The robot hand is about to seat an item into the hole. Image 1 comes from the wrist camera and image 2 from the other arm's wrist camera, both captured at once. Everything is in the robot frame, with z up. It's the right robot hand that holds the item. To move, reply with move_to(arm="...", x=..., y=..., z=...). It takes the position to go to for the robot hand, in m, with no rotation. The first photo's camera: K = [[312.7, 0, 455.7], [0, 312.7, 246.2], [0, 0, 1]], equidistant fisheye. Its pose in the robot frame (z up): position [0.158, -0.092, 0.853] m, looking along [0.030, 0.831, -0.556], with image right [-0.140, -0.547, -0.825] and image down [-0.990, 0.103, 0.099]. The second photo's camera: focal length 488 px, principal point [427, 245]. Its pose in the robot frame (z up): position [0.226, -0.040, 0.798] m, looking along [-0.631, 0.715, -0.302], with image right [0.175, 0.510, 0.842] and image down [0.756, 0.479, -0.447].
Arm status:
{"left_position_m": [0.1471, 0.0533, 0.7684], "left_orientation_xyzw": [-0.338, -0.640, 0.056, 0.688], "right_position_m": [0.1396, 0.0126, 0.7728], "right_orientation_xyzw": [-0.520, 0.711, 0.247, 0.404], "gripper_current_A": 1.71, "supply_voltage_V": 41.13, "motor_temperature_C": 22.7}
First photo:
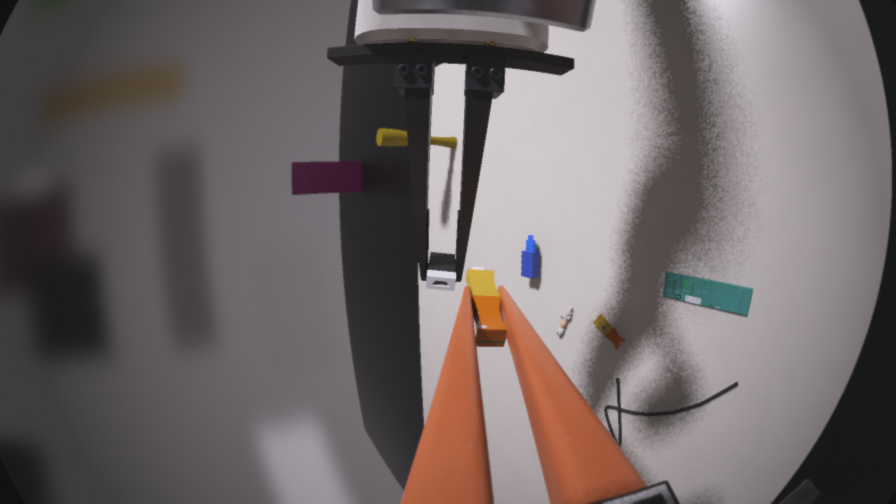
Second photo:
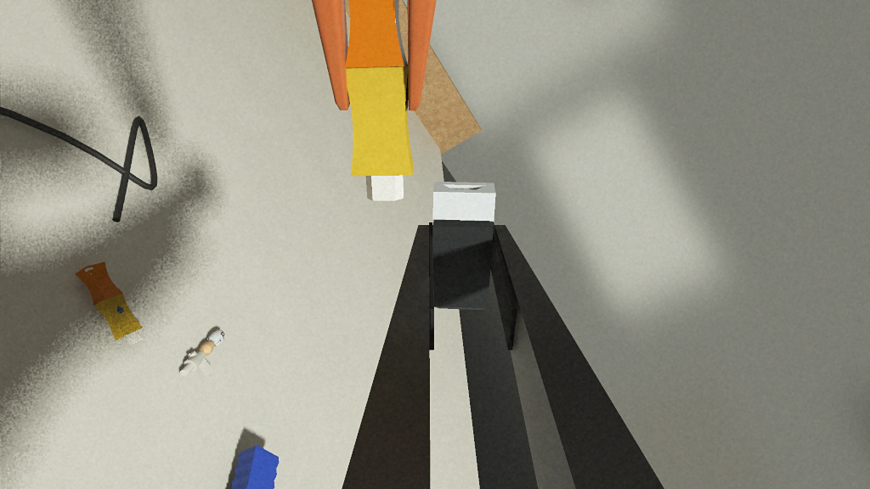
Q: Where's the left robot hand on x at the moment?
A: 0.1471 m
